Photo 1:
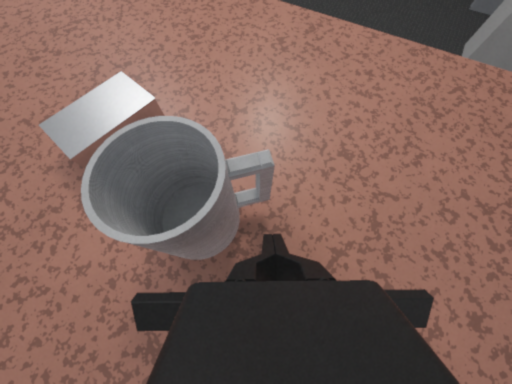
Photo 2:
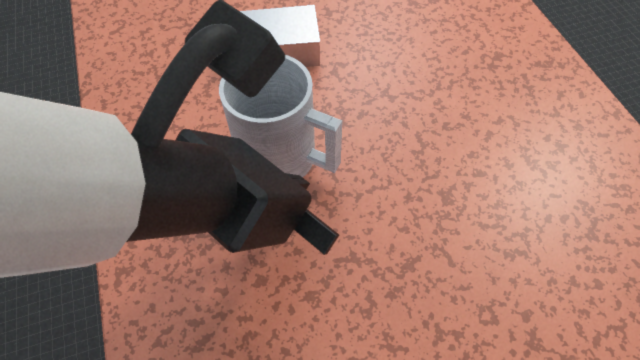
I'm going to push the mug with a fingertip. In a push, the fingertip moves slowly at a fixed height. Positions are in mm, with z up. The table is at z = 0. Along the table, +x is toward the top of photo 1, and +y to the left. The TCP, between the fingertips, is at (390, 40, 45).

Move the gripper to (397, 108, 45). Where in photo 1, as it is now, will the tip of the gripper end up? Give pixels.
(173, 237)

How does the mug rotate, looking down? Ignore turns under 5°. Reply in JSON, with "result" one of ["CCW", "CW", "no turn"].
{"result": "CW"}

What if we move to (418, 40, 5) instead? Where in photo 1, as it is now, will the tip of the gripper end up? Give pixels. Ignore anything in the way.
(268, 221)

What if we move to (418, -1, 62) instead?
(337, 200)
